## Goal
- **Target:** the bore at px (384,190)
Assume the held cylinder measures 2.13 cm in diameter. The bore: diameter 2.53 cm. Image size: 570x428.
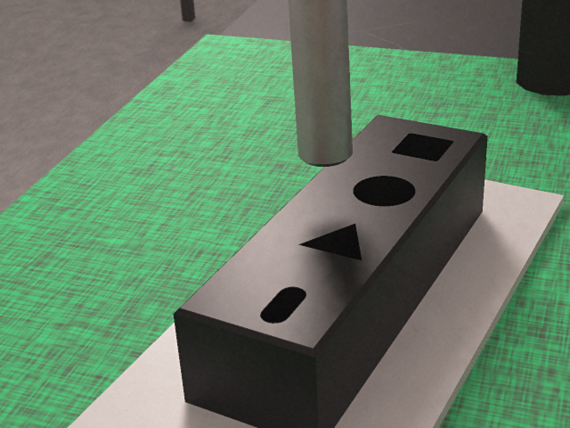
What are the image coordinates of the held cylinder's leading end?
x=325, y=157

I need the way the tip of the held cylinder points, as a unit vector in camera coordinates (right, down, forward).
[0.07, 0.89, 0.45]

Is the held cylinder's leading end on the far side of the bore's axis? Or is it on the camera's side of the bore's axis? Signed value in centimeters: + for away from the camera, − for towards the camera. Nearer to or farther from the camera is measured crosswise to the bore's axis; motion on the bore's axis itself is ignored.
-0.7

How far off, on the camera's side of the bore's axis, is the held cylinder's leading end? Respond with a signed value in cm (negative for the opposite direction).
+0.7

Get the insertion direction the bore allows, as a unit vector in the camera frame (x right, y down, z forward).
[0.05, 0.86, 0.51]

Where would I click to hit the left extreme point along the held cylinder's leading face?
x=303, y=158

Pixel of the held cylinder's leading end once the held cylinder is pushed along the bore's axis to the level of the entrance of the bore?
x=326, y=199

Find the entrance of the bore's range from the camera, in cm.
38.6 cm

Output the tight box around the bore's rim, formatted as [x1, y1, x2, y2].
[353, 175, 415, 206]

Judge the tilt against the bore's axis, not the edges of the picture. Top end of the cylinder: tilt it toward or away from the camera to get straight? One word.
toward

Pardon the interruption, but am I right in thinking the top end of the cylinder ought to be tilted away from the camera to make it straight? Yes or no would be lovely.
No

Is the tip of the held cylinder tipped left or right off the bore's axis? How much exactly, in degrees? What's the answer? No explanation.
1 deg right

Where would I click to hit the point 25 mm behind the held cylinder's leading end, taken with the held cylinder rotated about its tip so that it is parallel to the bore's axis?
x=323, y=98

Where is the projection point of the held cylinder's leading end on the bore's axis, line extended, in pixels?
x=384, y=148
